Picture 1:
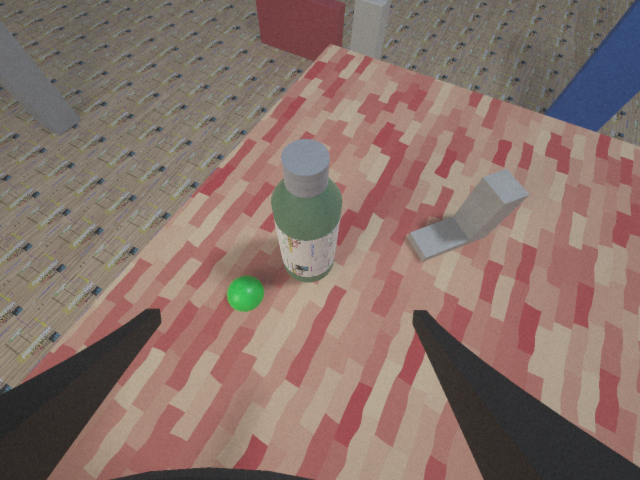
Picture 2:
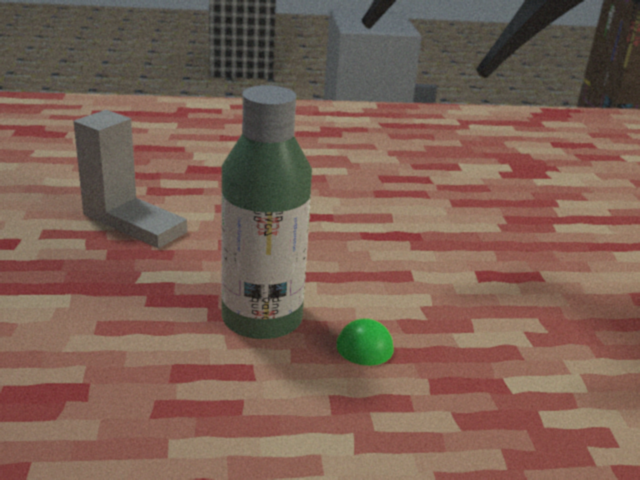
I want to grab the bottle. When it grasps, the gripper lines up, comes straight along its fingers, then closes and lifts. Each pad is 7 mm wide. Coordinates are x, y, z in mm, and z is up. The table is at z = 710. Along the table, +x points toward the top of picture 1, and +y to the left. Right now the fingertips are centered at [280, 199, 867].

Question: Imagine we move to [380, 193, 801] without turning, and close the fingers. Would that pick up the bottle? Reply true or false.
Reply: true

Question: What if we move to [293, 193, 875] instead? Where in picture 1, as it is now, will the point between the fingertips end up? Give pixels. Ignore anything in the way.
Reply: [303, 275]

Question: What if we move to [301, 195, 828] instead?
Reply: [302, 294]

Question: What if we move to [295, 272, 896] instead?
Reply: [56, 242]

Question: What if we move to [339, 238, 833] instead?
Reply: [229, 225]

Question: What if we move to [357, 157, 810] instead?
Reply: [362, 222]

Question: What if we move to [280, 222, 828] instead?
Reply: [247, 334]

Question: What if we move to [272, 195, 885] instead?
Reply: [294, 325]

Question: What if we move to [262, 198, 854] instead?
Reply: [291, 368]
